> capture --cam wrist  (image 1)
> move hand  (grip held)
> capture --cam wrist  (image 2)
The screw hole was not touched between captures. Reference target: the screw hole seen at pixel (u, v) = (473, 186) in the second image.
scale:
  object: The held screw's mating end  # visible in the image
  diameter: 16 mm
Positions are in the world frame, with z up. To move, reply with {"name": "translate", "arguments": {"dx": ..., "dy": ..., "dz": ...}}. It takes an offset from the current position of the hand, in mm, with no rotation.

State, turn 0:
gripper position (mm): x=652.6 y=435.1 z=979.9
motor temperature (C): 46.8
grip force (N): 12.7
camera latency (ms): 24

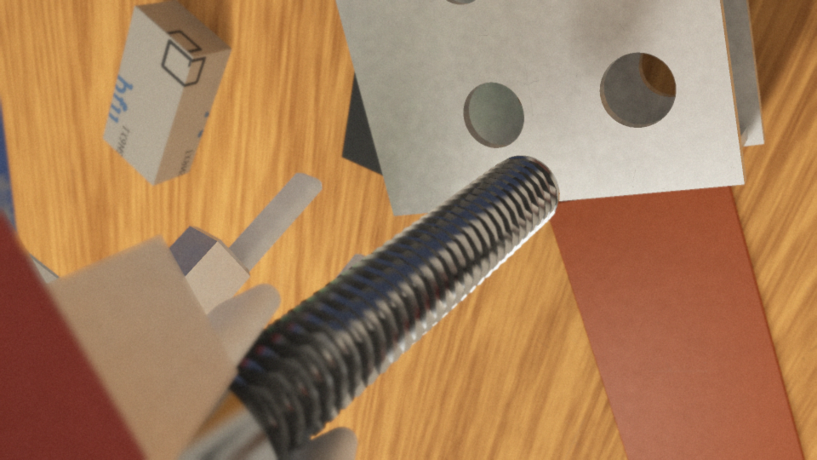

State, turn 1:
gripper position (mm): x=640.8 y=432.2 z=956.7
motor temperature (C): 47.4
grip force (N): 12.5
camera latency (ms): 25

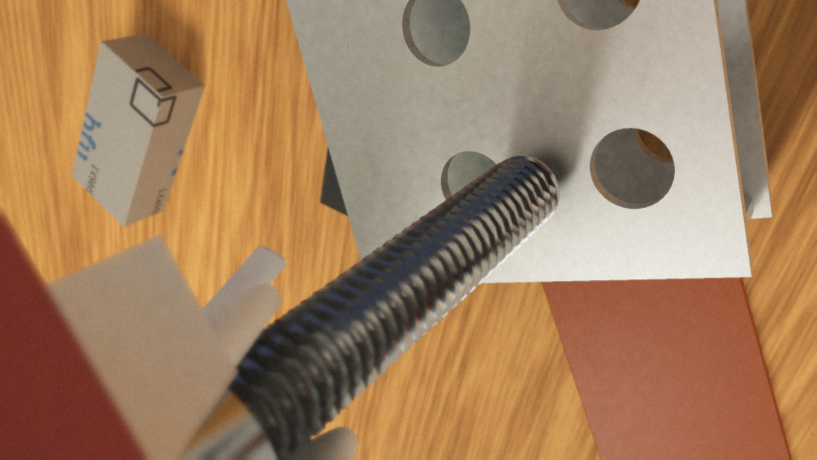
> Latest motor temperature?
47.4 C
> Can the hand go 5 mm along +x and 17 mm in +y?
{"name": "translate", "arguments": {"dx": 5.0, "dy": 17.0, "dz": 0.0}}
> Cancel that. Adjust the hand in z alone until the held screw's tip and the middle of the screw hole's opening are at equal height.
{"name": "translate", "arguments": {"dx": 0.0, "dy": 0.0, "dz": -5.8}}
